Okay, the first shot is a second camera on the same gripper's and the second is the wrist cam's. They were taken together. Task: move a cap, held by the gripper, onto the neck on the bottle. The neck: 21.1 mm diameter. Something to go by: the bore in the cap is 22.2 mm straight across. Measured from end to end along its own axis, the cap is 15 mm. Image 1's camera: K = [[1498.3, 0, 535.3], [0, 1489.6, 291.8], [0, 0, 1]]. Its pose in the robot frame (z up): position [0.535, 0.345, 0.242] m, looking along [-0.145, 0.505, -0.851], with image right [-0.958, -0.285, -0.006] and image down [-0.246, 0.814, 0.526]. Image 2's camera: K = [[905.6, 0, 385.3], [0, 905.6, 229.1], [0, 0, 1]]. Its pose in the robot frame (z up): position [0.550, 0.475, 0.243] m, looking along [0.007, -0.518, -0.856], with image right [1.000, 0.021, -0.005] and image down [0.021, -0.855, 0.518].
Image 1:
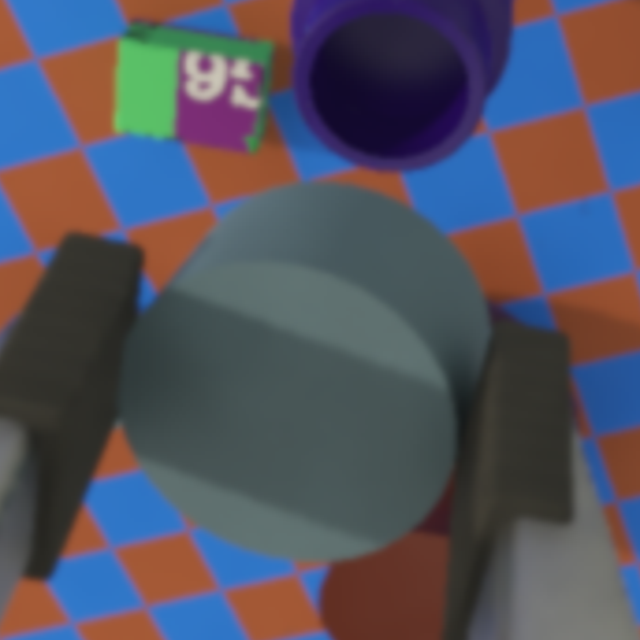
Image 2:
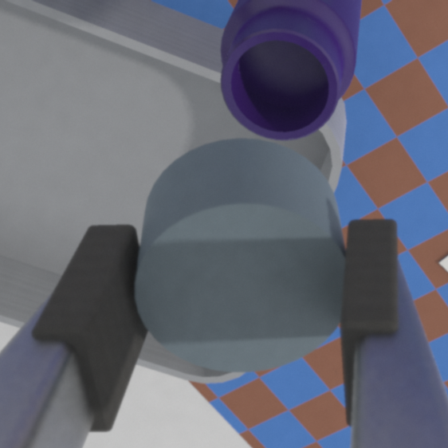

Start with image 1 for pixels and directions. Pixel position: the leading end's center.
(337,323)
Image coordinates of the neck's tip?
(389,87)
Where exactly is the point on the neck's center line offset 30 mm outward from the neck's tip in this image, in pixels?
(360,222)
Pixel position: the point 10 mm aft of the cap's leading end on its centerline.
(304,383)
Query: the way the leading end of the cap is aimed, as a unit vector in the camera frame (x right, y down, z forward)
[0.13, -0.44, 0.89]
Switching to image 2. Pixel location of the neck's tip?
(280,87)
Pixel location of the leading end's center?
(243,221)
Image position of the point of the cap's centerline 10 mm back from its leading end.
(244,266)
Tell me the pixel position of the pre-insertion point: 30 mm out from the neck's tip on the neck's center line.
(258,165)
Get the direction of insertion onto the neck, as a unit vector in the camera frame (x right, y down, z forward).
[0.00, -0.52, 0.86]
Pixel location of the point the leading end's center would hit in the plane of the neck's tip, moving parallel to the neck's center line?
(280,86)
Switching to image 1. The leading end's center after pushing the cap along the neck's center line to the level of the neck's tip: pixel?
(389,89)
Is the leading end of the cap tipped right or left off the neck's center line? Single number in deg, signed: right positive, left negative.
8
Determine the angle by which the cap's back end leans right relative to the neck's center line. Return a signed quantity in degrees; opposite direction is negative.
-8
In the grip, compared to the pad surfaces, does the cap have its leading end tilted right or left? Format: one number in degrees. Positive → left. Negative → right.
-8
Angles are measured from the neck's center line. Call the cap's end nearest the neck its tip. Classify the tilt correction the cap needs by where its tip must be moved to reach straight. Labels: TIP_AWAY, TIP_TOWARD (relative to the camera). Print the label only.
TIP_TOWARD
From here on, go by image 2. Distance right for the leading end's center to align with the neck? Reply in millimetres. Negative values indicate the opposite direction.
0.1
